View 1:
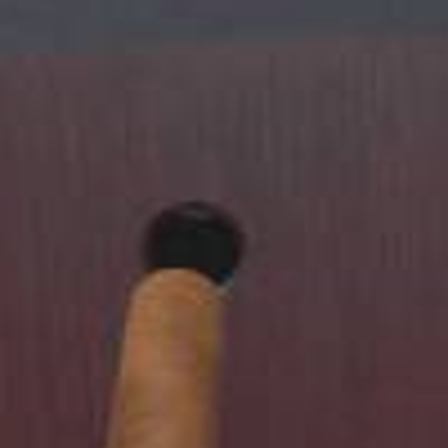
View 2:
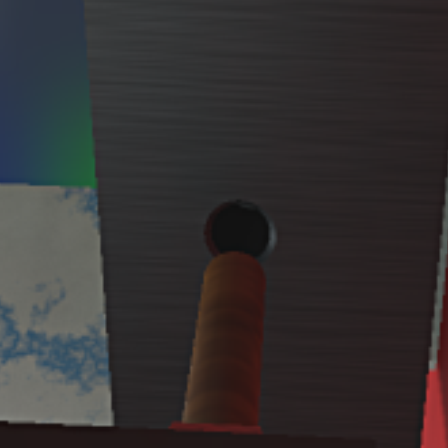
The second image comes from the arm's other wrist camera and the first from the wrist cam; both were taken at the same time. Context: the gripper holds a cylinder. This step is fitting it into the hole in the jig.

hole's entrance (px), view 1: (193, 254)
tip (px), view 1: (176, 312)
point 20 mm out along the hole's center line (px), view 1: (189, 326)
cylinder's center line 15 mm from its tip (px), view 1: (169, 380)
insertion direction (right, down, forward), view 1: [-0.03, -0.55, 0.84]
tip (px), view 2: (234, 280)
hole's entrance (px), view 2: (240, 235)
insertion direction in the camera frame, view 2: [0.03, -0.56, 0.83]
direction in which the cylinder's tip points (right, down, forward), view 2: [-0.01, -0.58, 0.81]
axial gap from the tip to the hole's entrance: 15.2 mm
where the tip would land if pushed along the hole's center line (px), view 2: (242, 243)
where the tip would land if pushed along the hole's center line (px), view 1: (181, 259)
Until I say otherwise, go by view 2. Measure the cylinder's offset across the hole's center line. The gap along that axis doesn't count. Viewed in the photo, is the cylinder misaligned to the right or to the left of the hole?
Right
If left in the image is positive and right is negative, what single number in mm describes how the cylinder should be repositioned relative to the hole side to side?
+0.7 mm
